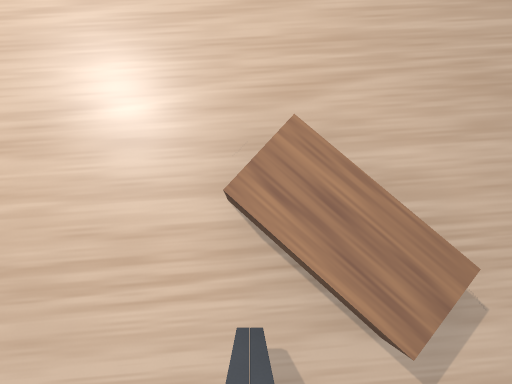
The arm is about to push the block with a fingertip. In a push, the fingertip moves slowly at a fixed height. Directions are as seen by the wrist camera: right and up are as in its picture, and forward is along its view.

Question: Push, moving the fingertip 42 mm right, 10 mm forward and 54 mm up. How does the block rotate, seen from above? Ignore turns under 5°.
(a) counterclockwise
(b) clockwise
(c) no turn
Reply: b
